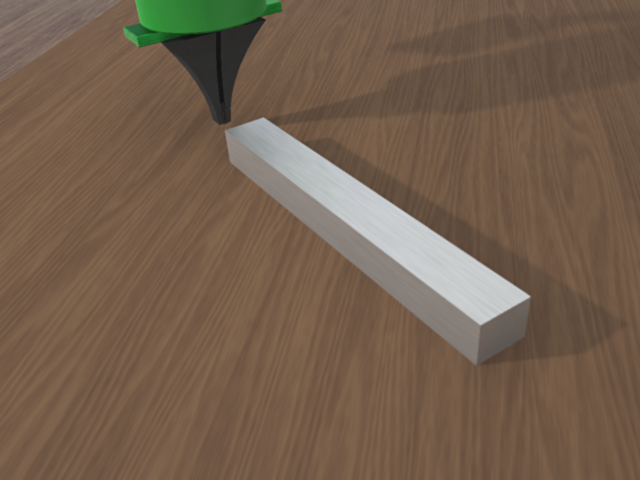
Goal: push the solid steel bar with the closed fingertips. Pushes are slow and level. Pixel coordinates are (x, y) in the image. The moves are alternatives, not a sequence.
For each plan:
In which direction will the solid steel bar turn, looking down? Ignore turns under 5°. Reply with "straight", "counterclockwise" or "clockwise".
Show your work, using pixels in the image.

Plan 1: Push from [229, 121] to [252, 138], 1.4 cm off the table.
Center of mass: [346, 214]
The line of the push goes through the center of mass.
That leaves almost no lever to turn it.
Answer: straight

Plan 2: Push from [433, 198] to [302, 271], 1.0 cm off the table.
Center of mass: [346, 214]
Looking along the push, its line passes 2.0 cm left of the center of mass.
Pushing on the left turns it clockwise.
Answer: clockwise
